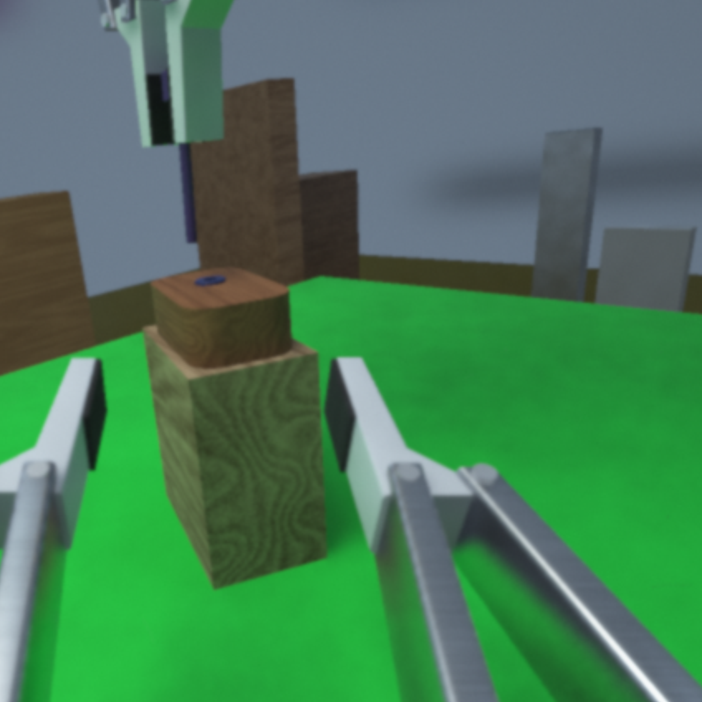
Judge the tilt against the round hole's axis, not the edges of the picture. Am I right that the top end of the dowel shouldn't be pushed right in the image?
Yes
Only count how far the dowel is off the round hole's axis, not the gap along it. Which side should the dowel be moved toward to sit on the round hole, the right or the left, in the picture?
right
